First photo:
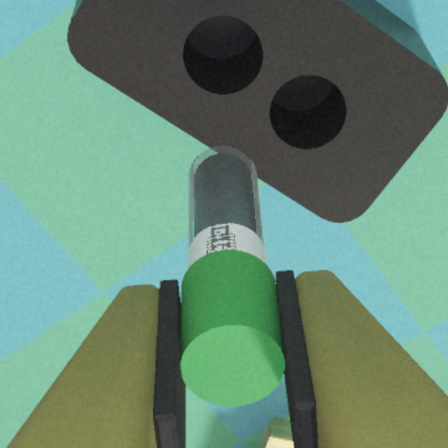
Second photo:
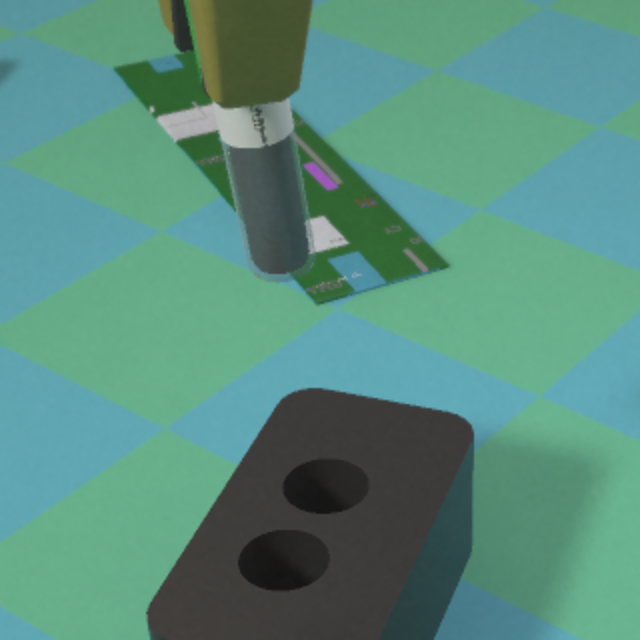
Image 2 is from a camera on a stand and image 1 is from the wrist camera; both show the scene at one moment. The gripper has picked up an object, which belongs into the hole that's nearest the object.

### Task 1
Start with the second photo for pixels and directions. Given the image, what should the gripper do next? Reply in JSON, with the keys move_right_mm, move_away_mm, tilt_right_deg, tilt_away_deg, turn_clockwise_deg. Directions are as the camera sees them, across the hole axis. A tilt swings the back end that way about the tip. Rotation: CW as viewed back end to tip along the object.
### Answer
{"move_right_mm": 3.6, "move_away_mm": -0.3, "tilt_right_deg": 5, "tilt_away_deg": 1, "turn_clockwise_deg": 0}
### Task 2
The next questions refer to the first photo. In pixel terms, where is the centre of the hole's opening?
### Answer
(223, 55)
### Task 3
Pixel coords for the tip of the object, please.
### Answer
(222, 173)
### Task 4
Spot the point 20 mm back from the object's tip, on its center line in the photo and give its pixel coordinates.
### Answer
(227, 261)
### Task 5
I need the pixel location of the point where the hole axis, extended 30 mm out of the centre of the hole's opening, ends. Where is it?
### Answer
(229, 130)
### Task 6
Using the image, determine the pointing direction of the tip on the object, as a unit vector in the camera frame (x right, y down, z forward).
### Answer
[-0.07, -0.62, 0.78]
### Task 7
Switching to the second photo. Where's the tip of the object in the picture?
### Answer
(282, 264)
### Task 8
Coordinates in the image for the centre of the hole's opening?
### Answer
(325, 485)
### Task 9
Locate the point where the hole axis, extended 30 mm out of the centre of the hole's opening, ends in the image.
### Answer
(314, 304)
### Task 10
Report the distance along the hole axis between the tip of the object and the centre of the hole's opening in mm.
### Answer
35.9 mm
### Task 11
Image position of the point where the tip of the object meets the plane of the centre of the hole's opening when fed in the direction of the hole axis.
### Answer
(300, 485)
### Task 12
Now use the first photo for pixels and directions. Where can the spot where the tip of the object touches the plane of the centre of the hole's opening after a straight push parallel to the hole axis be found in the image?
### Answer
(216, 78)
